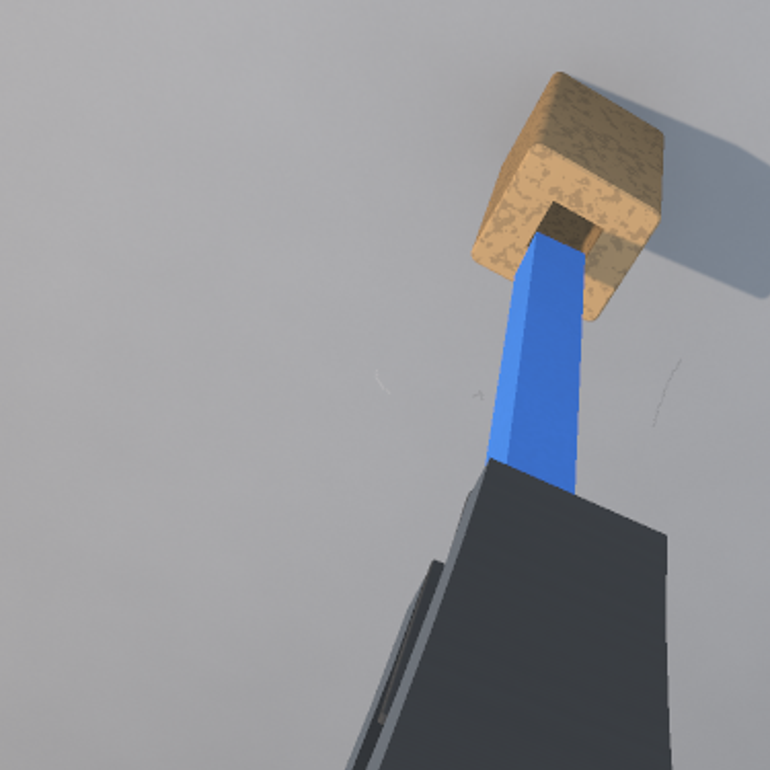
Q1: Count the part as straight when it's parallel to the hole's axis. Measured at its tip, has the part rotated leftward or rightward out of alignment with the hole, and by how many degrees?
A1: Leftward, 3°

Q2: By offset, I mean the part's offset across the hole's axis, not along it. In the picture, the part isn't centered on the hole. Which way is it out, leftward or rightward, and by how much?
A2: Leftward, 1.3 mm

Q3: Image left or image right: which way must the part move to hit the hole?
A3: Image right

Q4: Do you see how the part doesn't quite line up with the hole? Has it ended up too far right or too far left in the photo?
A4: It's ended up too far left.
